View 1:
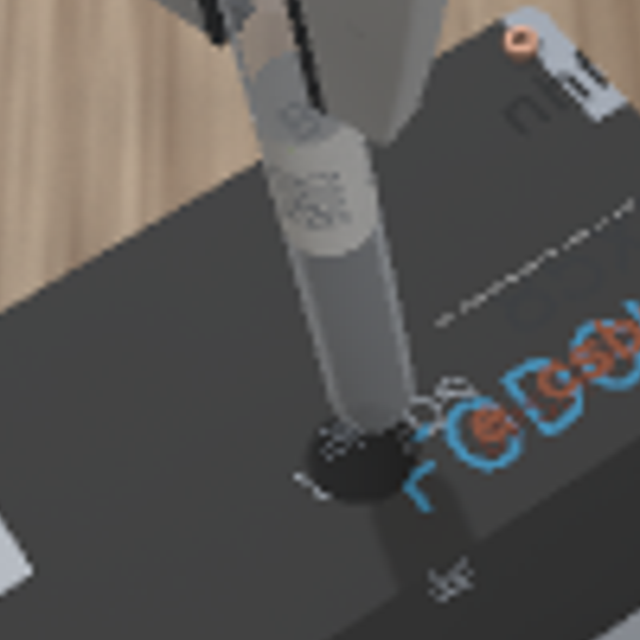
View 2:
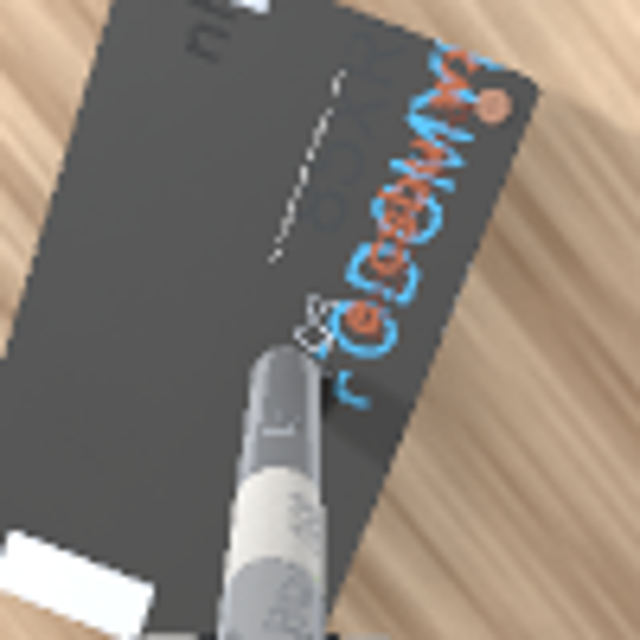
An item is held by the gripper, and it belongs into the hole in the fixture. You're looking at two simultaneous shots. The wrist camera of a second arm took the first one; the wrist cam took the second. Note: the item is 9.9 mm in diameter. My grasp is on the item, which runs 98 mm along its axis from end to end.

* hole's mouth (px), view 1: (362, 454)
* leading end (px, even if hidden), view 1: (373, 394)
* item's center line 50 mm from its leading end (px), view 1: (328, 207)
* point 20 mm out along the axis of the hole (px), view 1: (338, 360)
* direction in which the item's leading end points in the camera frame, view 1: [0.06, 0.49, 0.87]
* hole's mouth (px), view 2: (294, 390)
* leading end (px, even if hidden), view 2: (286, 377)
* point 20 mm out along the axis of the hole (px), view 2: (271, 418)
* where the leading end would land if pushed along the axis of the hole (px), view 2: (295, 367)
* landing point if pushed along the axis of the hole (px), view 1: (382, 432)
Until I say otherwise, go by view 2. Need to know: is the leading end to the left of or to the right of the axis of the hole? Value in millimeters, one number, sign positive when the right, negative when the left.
+0.2
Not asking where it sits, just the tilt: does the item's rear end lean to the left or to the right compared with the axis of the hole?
right
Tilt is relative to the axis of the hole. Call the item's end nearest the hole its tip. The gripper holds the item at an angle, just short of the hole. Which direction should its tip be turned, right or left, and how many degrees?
Right, 8 degrees
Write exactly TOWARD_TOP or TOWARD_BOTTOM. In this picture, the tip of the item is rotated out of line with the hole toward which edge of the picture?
TOWARD_TOP
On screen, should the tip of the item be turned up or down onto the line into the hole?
down
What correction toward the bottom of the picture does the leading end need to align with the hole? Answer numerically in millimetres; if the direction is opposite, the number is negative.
+3.6
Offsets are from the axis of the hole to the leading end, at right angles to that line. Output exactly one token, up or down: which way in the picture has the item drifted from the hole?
up
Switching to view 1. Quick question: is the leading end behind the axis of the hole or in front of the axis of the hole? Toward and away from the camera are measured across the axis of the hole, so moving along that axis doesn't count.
behind
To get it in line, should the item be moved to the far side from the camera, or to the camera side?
To the camera side, 2.2 mm.
